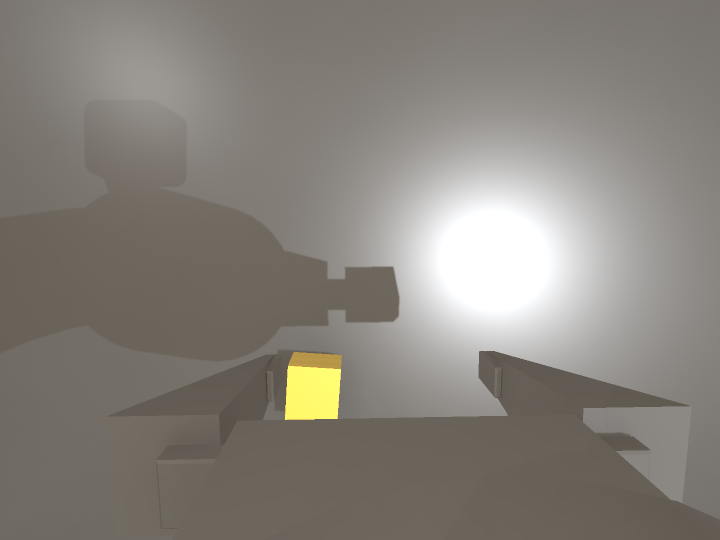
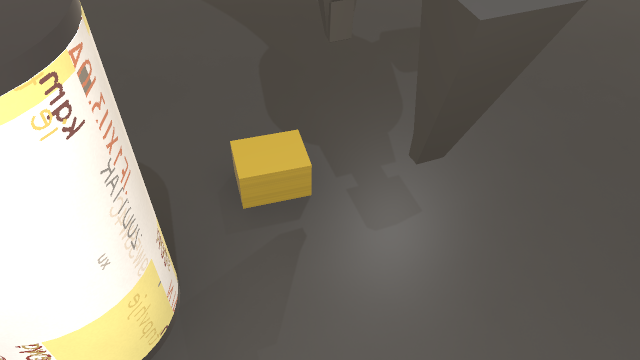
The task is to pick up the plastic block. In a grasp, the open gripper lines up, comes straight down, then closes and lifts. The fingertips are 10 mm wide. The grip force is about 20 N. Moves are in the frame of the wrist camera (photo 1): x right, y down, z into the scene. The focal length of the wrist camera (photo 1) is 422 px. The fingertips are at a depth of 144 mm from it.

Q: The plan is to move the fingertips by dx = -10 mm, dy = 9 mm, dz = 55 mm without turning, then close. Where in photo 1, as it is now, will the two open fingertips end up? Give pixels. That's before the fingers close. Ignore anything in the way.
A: [282, 359] and [424, 357]

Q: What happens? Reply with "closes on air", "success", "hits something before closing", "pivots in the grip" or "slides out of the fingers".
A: slides out of the fingers

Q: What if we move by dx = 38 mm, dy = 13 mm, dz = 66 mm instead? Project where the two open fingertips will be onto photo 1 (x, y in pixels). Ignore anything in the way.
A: [383, 362] and [517, 360]

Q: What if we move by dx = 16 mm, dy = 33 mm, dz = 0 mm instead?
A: [329, 463] and [524, 459]

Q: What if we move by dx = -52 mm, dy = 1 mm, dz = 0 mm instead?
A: [128, 371] and [325, 368]

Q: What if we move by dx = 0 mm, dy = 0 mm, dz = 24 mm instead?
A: [293, 353] and [461, 350]
